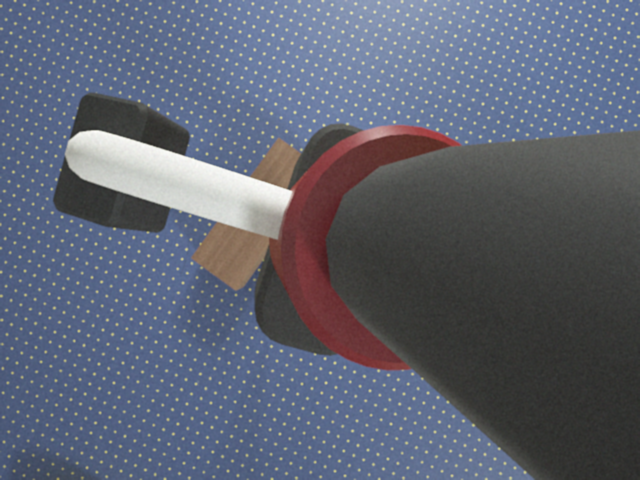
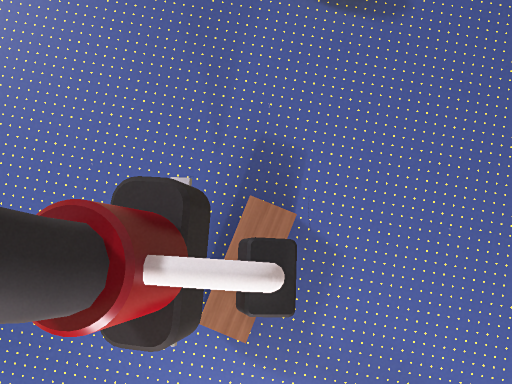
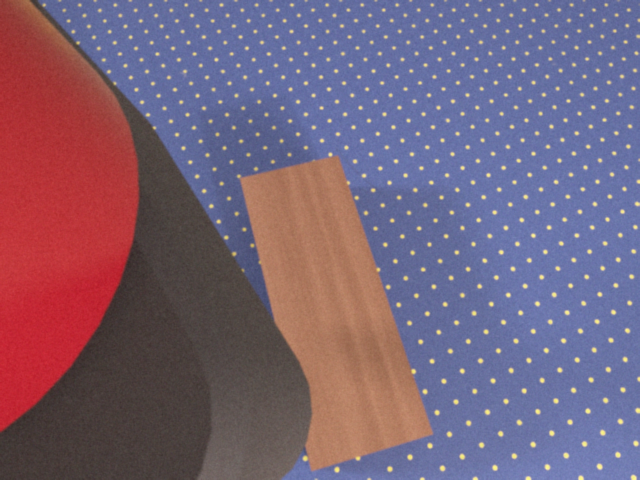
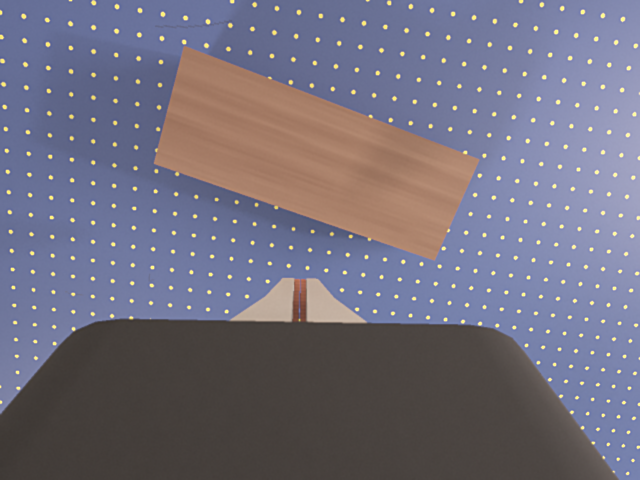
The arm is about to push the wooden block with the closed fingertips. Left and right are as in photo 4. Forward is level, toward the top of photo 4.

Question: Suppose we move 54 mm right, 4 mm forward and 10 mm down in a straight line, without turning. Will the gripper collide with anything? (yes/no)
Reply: no
